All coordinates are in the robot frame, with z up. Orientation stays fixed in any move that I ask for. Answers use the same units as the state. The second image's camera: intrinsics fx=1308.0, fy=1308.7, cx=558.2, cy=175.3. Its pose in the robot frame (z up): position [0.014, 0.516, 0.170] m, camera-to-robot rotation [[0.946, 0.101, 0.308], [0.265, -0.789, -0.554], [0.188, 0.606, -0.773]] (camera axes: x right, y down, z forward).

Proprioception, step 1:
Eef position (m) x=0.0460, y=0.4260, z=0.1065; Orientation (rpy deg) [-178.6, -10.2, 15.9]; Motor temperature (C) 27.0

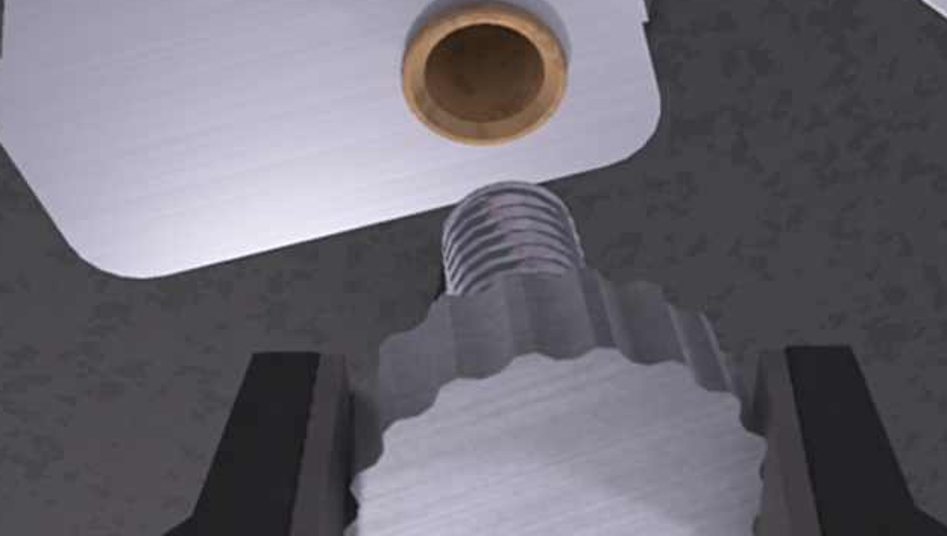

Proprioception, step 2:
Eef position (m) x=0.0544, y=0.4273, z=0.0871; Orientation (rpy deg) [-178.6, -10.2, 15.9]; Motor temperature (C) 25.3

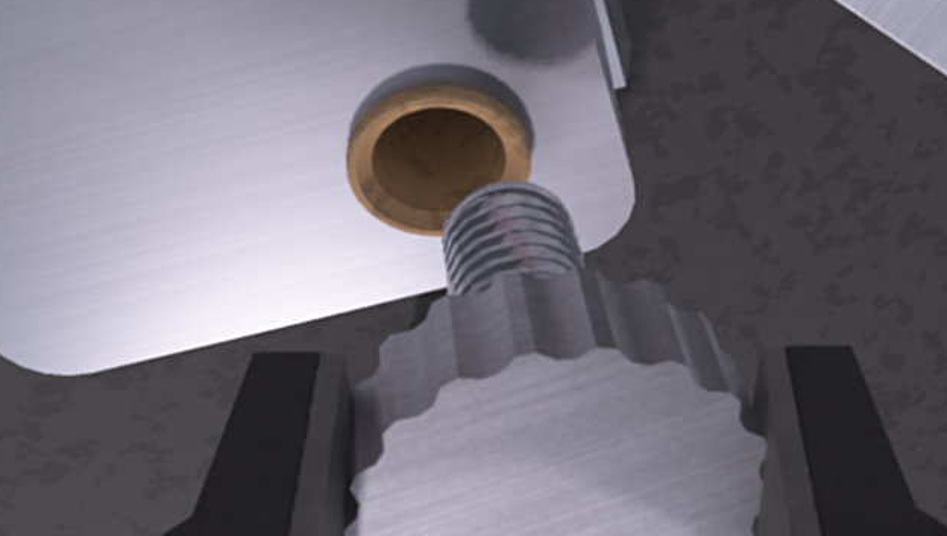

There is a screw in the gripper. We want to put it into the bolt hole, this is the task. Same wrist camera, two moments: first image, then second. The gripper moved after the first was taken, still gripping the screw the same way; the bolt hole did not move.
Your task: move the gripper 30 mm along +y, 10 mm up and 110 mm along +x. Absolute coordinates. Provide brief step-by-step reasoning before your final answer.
Now at x=0.0544, y=0.4273, z=0.0871
Move by x=0.1100, y=0.0300, z=0.0100
x: 0.0544 + 0.1100 = 0.1644
y: 0.4273 + 0.0300 = 0.4573
z: 0.0871 + 0.0100 = 0.0971
Answer: x=0.1644, y=0.4573, z=0.0971
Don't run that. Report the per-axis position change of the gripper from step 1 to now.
x=0.0084, y=0.0013, z=-0.0194
